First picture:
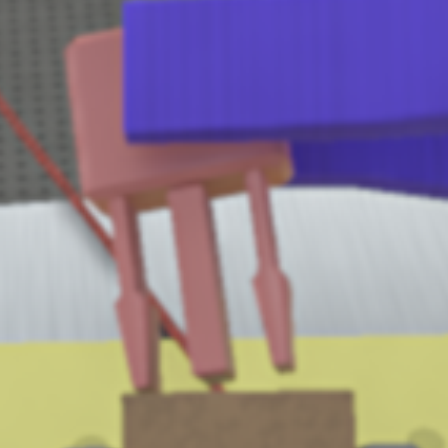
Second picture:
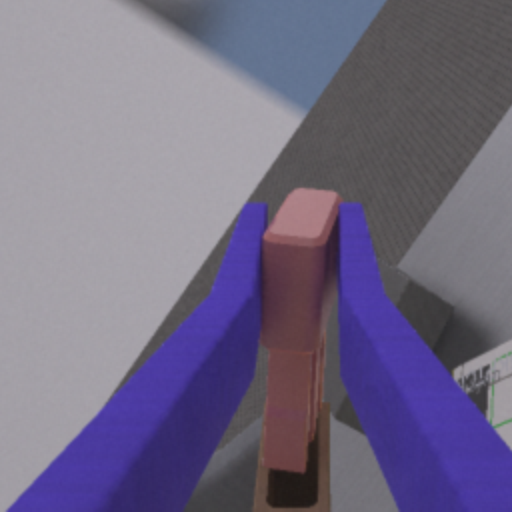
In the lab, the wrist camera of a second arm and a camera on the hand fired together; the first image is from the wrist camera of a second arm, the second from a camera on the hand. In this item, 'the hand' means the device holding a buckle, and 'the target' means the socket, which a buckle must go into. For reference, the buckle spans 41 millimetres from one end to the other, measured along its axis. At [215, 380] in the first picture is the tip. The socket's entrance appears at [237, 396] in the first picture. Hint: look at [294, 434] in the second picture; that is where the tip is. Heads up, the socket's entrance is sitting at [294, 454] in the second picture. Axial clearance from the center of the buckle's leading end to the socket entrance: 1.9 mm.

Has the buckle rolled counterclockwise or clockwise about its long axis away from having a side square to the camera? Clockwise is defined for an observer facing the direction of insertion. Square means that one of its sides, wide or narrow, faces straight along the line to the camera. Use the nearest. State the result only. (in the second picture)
Clockwise

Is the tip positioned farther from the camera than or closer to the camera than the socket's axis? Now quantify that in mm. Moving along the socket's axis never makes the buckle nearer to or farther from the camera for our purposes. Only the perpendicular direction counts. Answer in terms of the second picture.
Farther, 2.5 mm

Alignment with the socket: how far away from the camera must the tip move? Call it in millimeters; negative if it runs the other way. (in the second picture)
-2.5

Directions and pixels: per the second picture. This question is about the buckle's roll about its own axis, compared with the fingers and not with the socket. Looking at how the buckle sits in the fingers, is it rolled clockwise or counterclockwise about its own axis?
Clockwise

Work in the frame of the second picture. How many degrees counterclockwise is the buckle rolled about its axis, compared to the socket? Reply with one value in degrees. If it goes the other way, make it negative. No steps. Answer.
-10

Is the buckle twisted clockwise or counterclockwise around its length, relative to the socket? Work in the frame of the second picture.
Clockwise

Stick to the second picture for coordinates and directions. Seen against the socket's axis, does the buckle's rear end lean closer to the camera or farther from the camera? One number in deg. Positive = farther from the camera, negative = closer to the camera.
+7

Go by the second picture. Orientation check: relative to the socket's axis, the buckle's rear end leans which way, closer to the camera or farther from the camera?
Farther

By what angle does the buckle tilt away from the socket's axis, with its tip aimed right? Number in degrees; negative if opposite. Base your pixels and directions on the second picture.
-3

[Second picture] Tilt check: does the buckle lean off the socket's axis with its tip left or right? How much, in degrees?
Left, 3 degrees

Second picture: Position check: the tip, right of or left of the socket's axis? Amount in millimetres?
0.0 mm
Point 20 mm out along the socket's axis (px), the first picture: [235, 221]
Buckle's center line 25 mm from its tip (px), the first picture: [186, 167]
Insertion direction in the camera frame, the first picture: [0.01, 1.00, -0.09]
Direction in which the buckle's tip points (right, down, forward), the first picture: [0.14, 0.98, -0.13]
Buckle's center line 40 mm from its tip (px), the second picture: [305, 217]
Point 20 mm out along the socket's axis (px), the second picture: [295, 355]
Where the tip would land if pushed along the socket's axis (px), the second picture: [294, 443]
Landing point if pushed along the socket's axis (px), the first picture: [215, 396]
